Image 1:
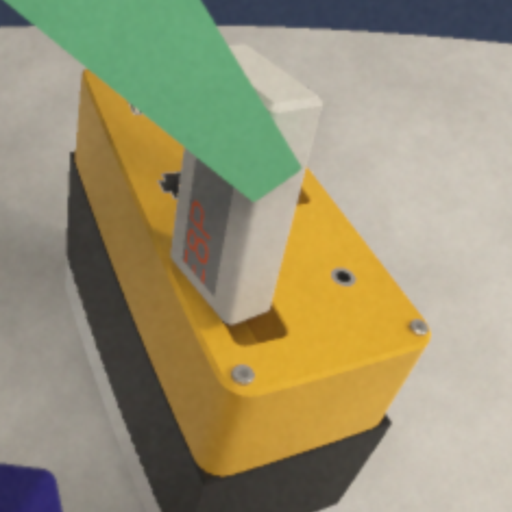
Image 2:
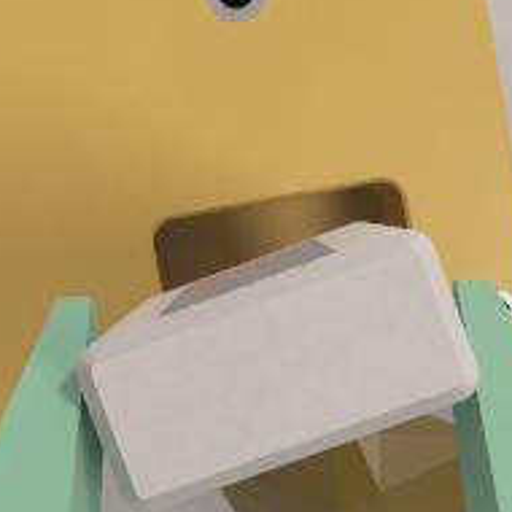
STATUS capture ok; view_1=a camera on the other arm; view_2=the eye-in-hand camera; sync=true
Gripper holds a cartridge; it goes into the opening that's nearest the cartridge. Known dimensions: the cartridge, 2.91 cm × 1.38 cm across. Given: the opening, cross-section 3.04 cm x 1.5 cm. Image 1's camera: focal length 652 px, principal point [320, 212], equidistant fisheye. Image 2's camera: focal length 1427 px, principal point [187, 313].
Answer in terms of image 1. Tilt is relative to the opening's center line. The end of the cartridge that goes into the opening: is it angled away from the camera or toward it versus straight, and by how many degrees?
Toward the camera, 3°

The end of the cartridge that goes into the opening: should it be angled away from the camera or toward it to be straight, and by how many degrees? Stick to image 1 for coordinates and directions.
Away from the camera, 3°

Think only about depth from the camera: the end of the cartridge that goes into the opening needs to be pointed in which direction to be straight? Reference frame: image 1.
Away from the camera

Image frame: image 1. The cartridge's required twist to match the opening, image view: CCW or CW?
CW

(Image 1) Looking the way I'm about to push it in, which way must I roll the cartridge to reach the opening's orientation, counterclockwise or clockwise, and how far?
Clockwise, 10°.

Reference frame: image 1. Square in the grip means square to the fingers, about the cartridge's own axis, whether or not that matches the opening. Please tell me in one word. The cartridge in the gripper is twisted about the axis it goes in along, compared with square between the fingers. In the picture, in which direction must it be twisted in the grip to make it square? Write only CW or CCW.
CW

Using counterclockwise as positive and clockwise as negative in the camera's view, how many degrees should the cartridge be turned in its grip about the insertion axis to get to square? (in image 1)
-18°

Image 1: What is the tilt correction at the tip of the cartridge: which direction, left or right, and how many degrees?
Left, 3°

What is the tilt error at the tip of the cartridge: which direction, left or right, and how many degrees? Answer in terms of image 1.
Right, 3°

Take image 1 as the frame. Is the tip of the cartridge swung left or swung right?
It's swung right.

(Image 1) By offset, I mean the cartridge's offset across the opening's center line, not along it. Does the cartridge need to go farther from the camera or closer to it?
Farther from the camera, by 1 mm.

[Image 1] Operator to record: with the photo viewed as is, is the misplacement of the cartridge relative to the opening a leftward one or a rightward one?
Leftward

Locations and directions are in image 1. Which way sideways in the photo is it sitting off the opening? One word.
left

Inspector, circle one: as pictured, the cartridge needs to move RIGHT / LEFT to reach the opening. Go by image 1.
Right
